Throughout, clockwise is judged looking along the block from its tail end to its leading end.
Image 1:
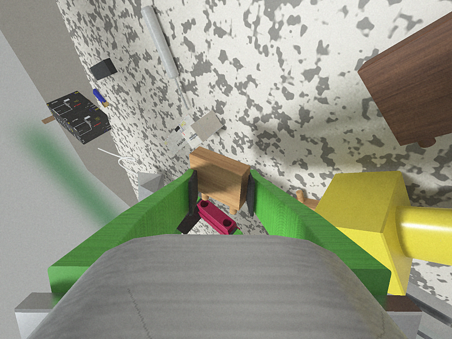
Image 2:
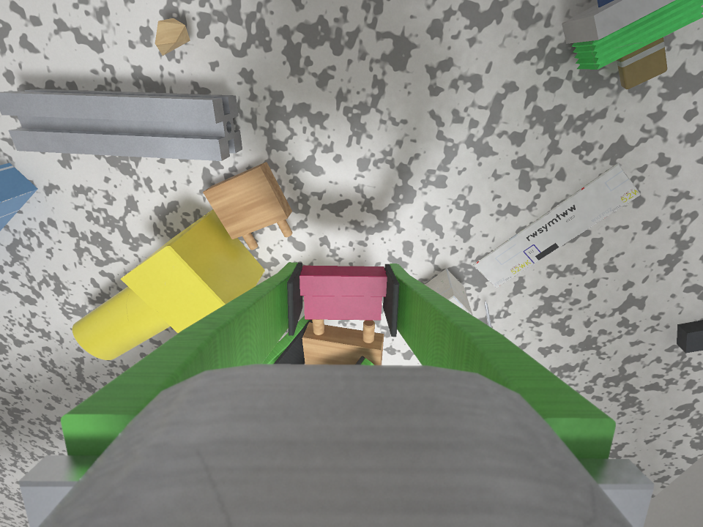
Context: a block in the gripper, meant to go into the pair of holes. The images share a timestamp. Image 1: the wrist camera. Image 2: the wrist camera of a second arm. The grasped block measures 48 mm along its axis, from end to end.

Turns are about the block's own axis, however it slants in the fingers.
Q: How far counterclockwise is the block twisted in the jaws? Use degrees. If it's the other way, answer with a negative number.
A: -32
